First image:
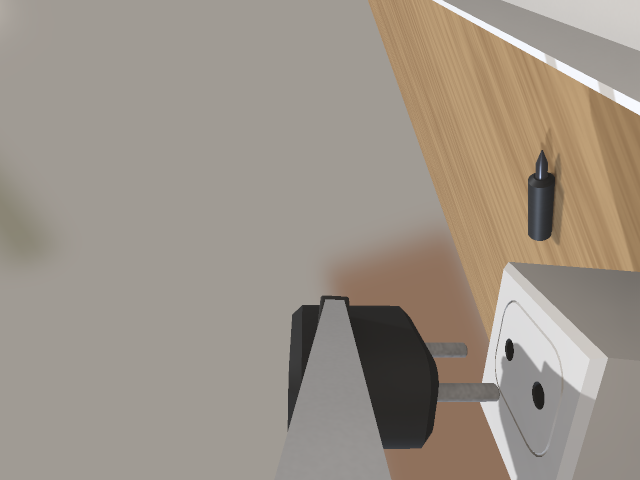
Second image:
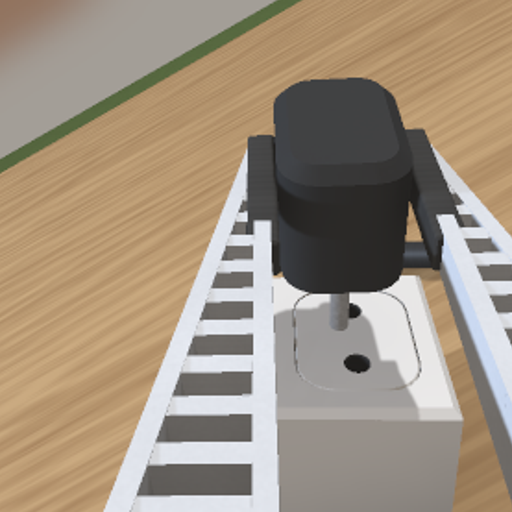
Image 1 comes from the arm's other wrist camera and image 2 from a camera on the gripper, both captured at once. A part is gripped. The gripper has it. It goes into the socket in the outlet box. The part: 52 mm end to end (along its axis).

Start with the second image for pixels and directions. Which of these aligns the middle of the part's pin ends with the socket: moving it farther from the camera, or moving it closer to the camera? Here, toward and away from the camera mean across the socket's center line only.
Closer
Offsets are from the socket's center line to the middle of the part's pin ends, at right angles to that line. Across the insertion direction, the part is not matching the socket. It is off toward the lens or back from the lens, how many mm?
Back from the lens, 4.3 mm.
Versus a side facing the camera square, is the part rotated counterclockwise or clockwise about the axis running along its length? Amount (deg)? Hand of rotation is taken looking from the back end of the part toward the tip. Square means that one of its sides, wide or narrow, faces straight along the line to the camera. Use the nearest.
6° counterclockwise
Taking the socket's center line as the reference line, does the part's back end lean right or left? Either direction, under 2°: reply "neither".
neither
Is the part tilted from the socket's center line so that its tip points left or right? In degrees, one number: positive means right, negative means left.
-1
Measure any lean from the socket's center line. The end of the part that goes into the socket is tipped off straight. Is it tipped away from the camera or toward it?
away
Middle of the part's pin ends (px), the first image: (479, 369)
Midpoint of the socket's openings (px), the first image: (522, 370)
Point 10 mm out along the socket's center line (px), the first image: (482, 366)
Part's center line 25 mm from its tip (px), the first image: (390, 369)
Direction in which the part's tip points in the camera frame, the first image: [1.00, 0.02, 0.07]
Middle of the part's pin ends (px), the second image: (334, 295)
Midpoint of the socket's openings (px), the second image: (353, 335)
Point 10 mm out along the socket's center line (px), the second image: (354, 303)
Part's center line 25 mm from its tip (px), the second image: (336, 218)
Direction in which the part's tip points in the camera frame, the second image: [0.08, 0.80, 0.59]
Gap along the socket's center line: 8.9 mm
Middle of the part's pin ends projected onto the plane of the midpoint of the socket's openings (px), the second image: (334, 323)
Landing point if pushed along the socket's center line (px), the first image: (512, 372)
